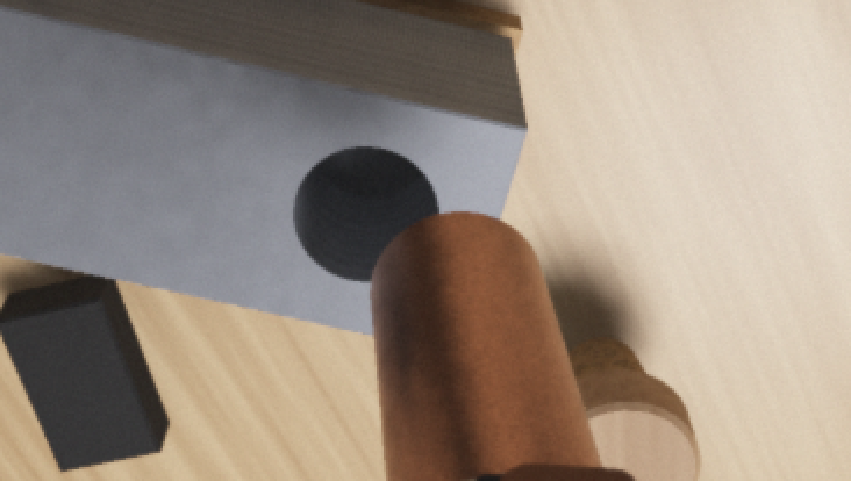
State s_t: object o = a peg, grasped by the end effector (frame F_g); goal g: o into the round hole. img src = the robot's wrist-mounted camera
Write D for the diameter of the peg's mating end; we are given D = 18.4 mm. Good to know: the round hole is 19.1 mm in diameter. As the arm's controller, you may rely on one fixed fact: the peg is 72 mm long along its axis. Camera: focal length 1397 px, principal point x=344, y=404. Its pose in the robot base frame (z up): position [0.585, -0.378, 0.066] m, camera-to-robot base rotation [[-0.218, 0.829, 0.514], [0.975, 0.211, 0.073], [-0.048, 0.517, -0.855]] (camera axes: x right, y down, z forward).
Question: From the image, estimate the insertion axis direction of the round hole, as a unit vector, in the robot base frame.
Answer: [0.00, 0.00, -1.00]
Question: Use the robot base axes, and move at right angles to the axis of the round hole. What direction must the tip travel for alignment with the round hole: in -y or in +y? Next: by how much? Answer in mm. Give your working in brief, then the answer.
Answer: Move right ≈ -10.8 mm, along [-0.22, 0.98, 0.00]
Move away from the camera ≈ 6.7 mm, along [0.98, 0.22, 0.00]
y: -10.8 × 0.98 + 6.7 × 0.22 = -9.1 mm
So: -y, 9.1 mm
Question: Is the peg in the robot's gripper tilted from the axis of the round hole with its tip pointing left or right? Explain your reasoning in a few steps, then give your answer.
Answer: Tip at x=456, y=290
30 mm back along its center line: x=488, y=452
If it were straight, that would be at x=463, y=442
The difference has a component of 25.5 px right
At about 11.36 px/mm, that's 25.5 / 11.36 = 2.2 mm
Its back end leans asin(2.2 / 30) = 4° that way, so its tip points left
So: left
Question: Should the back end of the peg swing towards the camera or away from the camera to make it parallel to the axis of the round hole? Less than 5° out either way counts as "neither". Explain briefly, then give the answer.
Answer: Tip at x=456, y=290
30 mm back along its center line: x=488, y=452
If it were straight, that would be at x=463, y=442
The difference has a component of 10.5 px away from the camera
At about 9.51 px/mm, that's 10.5 / 9.51 = 1.1 mm
Its back end leans asin(1.1 / 30) = 2° that way, so its tip points towards the camera
So: neither
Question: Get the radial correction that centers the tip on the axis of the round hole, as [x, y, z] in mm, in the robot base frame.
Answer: [8.9, -9.1, 0.0]
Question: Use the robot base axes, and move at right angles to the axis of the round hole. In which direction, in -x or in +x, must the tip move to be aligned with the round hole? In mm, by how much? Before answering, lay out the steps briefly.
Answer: Move right ≈ -10.8 mm, along [-0.22, 0.98, 0.00]
Move away from the camera ≈ 6.7 mm, along [0.98, 0.22, 0.00]
x: -10.8 × -0.22 + 6.7 × 0.98 = 8.9 mm
So: +x, 8.9 mm
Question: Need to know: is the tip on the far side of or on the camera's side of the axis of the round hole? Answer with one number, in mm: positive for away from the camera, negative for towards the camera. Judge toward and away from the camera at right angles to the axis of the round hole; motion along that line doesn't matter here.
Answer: -6.7
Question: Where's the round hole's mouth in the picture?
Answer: x=366, y=216
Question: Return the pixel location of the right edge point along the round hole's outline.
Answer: x=439, y=217
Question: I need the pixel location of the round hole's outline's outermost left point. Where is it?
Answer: x=293, y=214
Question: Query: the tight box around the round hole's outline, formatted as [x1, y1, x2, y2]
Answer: [293, 147, 438, 281]
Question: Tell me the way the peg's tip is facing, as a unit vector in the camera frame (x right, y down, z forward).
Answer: [-0.03, -0.55, 0.84]
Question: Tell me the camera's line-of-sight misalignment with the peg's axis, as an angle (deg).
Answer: 29°
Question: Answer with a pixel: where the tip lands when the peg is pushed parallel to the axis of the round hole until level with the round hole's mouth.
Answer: x=450, y=169
